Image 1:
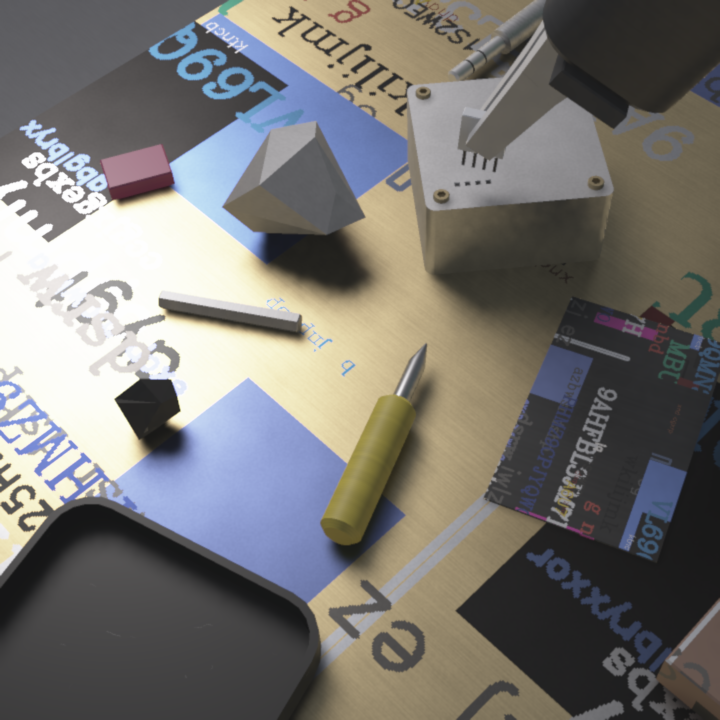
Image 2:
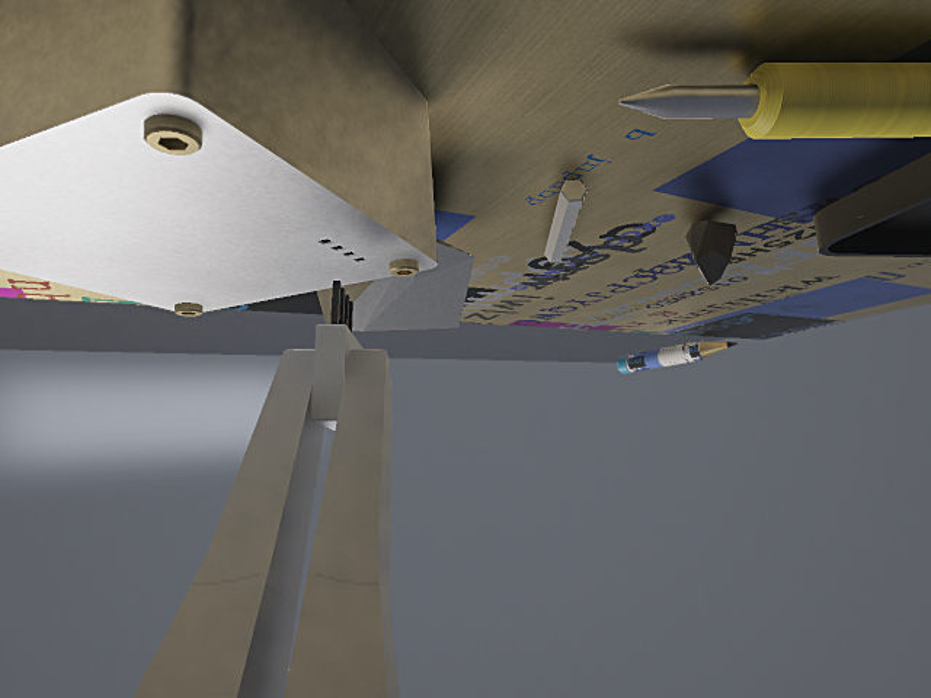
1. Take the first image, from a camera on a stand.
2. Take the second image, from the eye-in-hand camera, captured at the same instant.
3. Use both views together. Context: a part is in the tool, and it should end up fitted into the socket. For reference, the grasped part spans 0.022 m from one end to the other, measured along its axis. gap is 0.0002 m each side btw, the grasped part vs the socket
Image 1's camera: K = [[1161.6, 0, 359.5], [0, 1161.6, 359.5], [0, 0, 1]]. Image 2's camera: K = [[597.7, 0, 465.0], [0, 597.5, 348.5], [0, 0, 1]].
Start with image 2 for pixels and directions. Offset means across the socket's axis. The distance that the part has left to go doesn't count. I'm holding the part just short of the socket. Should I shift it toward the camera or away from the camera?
I should shift it away from the camera.
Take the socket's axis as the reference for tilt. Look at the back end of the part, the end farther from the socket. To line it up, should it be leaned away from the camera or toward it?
Away
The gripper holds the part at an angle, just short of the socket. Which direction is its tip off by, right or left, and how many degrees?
Right, 4 degrees
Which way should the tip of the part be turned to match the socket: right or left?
Left
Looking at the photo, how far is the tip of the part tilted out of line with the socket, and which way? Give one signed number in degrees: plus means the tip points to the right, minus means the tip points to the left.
4°
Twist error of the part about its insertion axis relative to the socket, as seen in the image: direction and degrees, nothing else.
clockwise 21°
